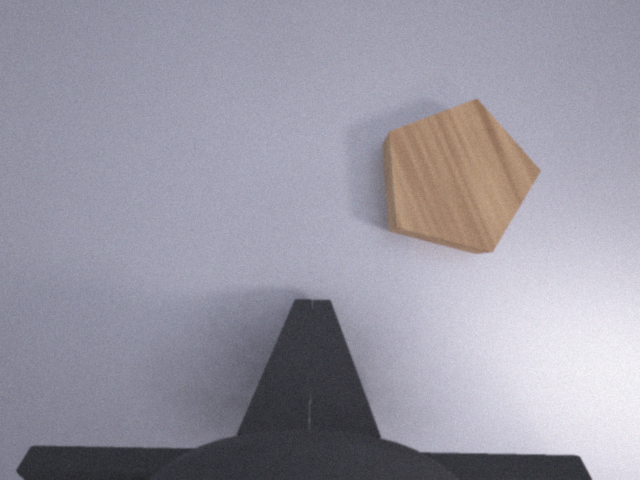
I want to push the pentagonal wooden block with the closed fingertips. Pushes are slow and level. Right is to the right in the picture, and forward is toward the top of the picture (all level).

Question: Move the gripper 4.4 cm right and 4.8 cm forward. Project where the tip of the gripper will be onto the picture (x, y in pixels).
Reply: (425, 184)

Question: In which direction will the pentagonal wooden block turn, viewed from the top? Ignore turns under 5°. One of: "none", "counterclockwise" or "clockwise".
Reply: clockwise

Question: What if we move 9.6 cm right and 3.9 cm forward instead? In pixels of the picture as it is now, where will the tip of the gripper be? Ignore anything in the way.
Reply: (555, 207)
